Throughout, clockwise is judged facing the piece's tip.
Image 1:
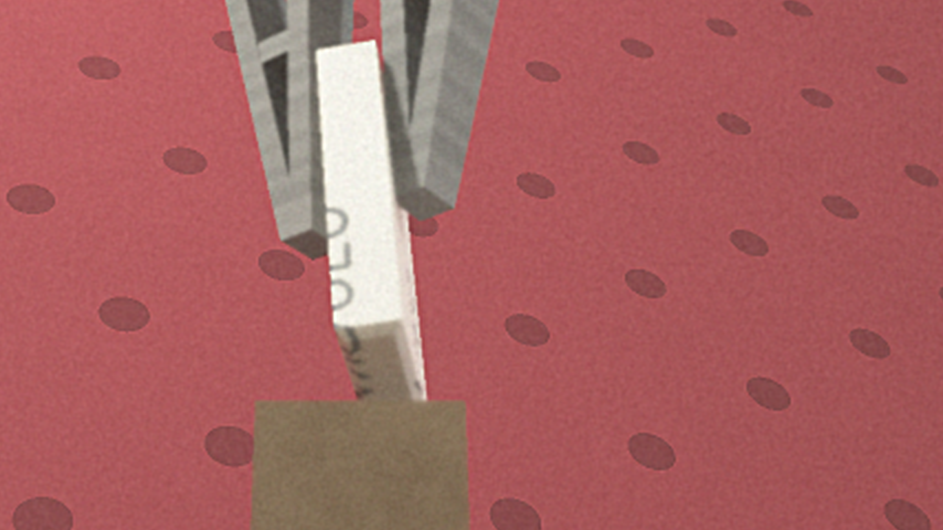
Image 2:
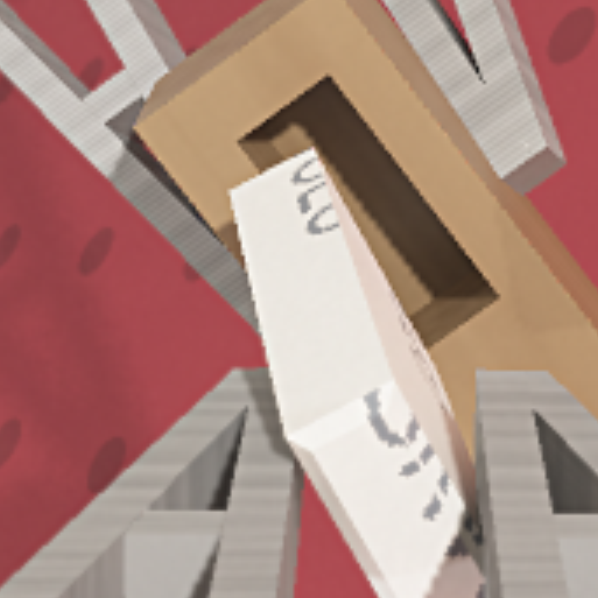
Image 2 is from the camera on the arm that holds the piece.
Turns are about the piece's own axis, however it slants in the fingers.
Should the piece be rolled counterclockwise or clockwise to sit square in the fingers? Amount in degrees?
counterclockwise, 27.2°
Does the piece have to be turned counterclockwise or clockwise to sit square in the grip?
counterclockwise
